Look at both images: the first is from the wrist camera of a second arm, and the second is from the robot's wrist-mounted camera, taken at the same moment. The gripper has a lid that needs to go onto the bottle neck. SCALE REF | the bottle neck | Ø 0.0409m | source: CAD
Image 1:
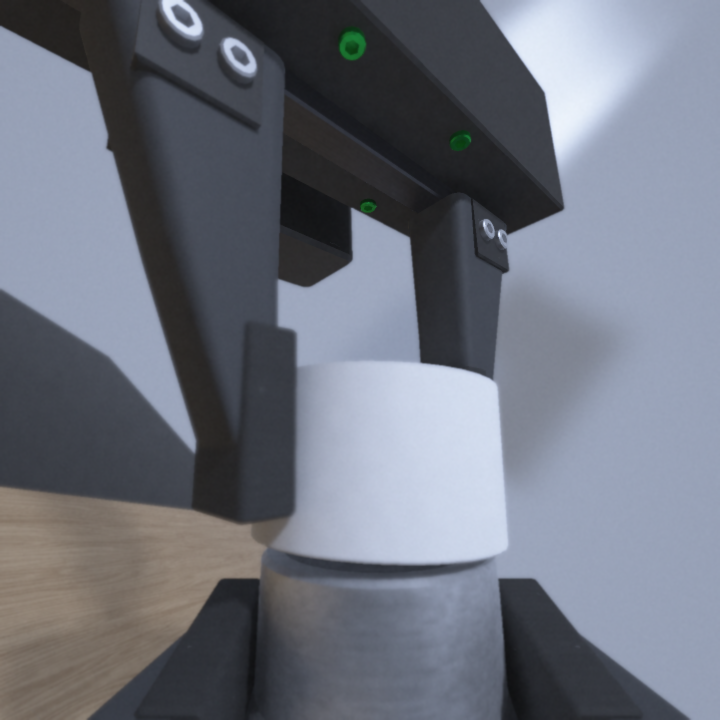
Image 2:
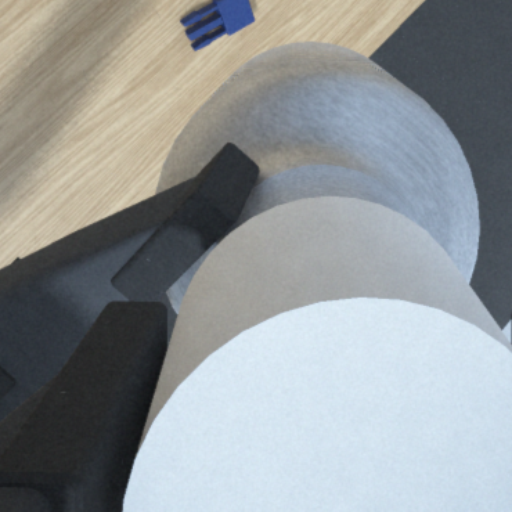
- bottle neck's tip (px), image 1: (377, 544)
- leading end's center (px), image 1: (376, 534)
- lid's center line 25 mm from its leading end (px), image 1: (379, 399)
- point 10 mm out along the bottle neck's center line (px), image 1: (376, 487)
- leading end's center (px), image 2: (326, 346)
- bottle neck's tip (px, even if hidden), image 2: (326, 338)
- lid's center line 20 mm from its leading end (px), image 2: (346, 466)
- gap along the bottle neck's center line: 1.7 mm
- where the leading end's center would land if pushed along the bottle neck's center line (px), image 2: (326, 338)
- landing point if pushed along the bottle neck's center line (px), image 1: (377, 544)

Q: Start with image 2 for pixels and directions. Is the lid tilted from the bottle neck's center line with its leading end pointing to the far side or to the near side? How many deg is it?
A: 0°

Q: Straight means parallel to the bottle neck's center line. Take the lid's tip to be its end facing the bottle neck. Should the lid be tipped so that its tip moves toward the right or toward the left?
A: Its tip should move toward the right.

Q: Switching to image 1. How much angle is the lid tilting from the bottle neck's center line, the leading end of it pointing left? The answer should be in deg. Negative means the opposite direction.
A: 2
